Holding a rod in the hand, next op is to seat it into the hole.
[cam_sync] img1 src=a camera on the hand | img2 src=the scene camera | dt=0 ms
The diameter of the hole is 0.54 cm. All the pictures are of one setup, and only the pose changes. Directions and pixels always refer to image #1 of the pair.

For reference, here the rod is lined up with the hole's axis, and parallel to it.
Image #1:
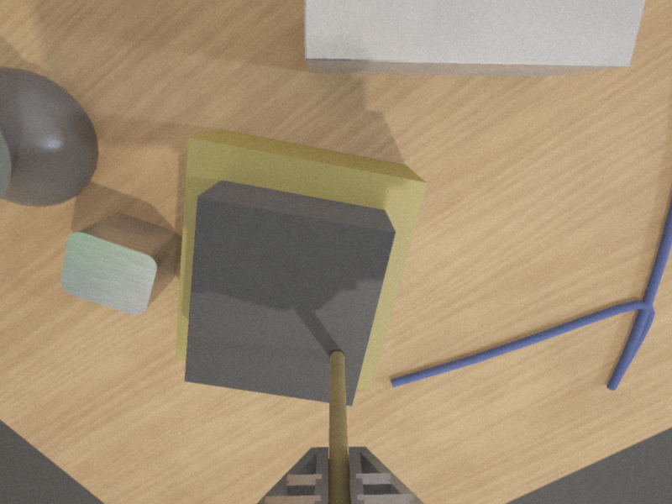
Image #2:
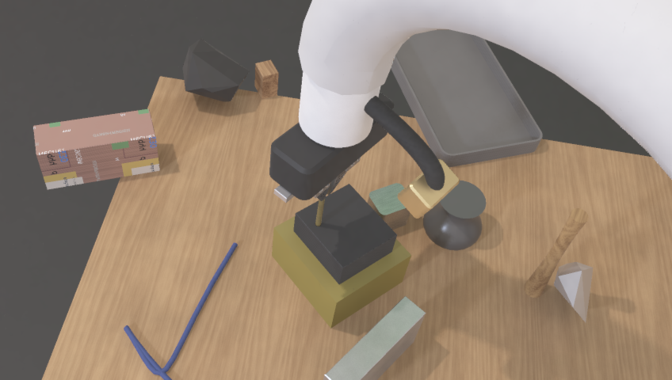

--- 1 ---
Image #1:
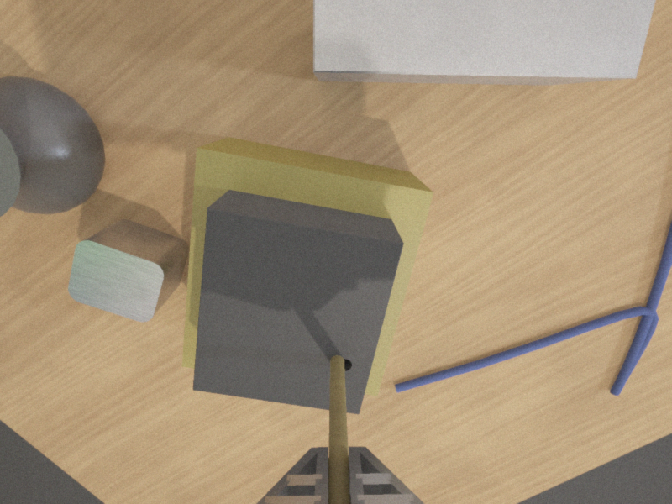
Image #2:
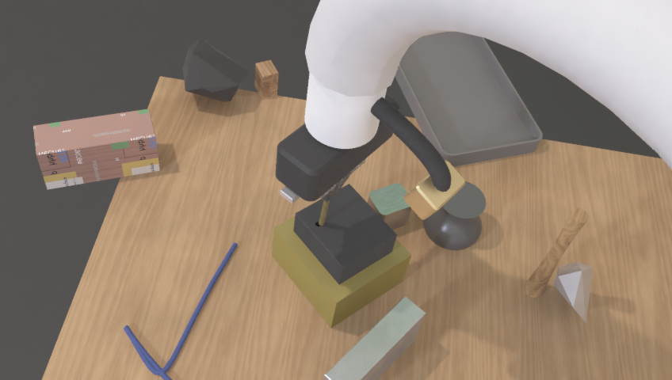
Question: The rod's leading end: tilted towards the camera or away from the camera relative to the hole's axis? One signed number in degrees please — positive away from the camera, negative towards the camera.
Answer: +2.6

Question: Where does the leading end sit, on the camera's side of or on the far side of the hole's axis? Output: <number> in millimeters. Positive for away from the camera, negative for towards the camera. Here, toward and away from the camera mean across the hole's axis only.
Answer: -1.8
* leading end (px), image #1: (337, 361)
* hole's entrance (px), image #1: (344, 365)
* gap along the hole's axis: 0.3 mm

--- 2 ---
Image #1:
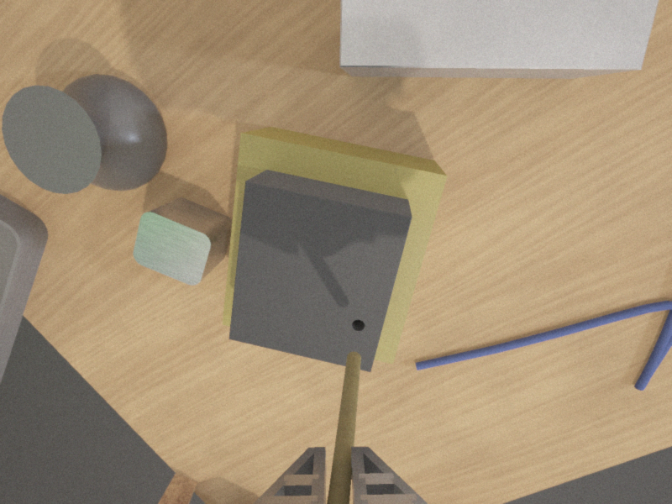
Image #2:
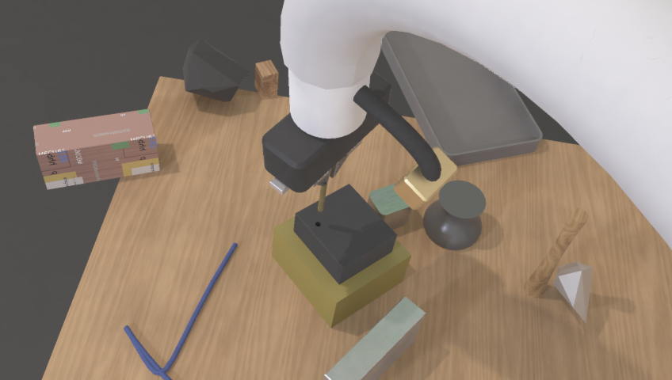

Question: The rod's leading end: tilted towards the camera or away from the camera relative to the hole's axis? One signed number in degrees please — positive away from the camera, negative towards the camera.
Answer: +0.3

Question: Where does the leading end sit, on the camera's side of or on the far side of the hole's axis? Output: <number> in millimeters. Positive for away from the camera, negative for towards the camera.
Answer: 0.0
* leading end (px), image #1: (353, 357)
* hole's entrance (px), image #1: (358, 325)
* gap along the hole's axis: 22.8 mm

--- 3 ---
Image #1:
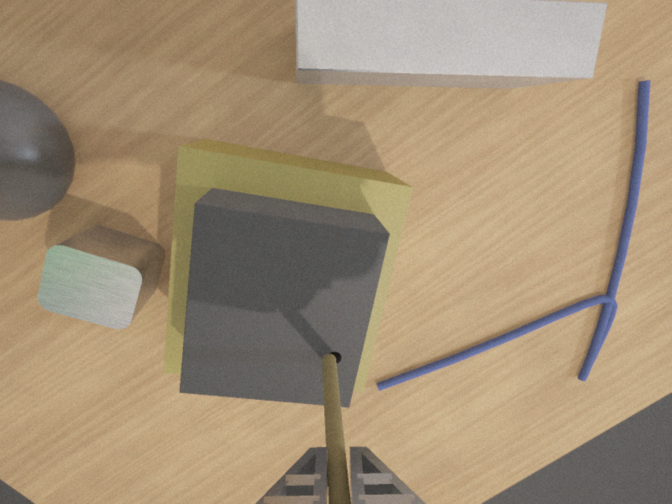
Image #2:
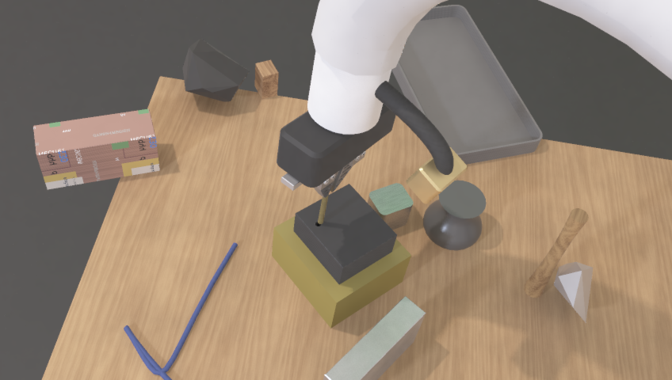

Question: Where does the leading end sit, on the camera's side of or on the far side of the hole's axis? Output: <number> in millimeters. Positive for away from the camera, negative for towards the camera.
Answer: -1.0
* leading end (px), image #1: (328, 360)
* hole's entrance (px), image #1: (334, 358)
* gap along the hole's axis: 2.1 mm
